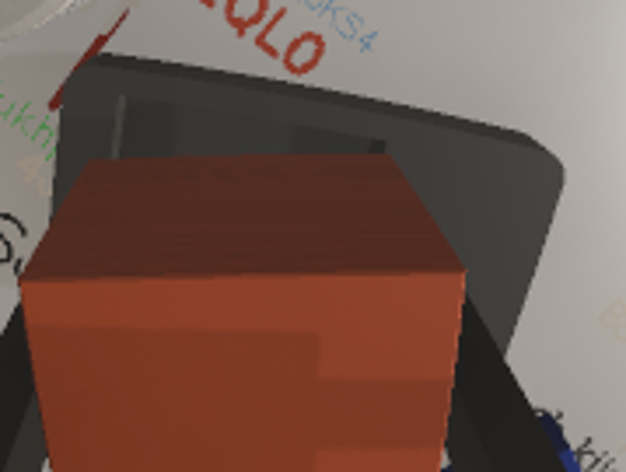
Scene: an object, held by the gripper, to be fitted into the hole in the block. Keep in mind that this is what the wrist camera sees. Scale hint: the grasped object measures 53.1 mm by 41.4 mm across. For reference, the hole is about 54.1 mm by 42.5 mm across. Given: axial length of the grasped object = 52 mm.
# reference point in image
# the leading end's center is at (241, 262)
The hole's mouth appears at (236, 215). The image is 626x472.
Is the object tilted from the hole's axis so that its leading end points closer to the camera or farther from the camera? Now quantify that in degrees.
0.0°
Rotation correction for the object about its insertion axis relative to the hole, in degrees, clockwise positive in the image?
+11.2
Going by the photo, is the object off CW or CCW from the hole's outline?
It's off 11.2° CCW.
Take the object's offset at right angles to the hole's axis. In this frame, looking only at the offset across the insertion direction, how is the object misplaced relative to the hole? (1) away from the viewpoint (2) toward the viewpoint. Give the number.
1
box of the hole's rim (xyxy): [95, 95, 387, 325]
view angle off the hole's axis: 19.9°
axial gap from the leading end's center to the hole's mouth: 19.1 mm
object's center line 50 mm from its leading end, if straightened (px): (244, 415)
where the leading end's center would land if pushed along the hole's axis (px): (240, 225)
